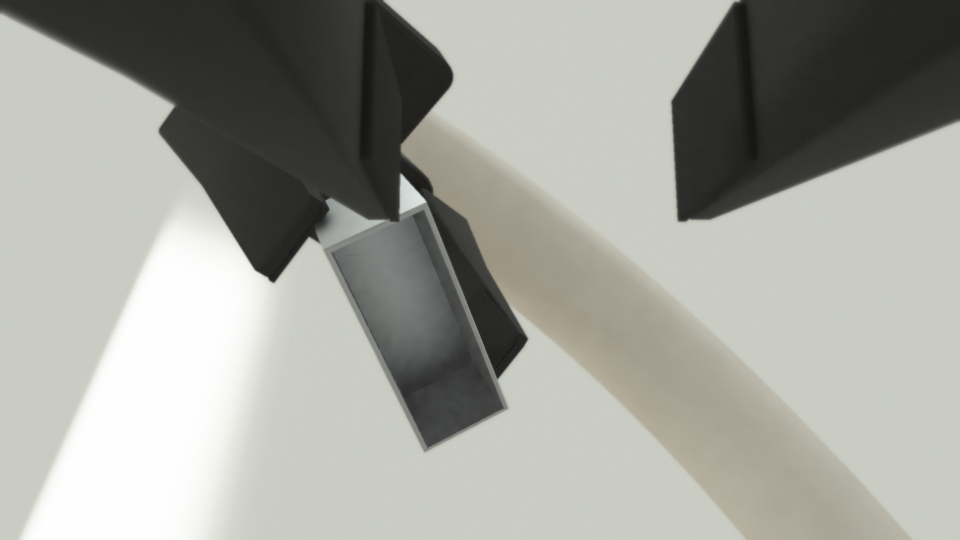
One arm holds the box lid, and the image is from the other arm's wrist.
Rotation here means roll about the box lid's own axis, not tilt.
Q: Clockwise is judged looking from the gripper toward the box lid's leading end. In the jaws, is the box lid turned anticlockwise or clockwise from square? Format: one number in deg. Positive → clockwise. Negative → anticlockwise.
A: -30

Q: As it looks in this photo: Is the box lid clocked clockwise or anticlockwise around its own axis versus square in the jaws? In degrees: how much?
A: clockwise, 30°

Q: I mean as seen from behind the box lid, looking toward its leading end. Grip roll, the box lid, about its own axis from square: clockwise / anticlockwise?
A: anticlockwise

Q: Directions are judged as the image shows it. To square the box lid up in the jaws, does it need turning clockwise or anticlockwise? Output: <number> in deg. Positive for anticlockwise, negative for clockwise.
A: 30
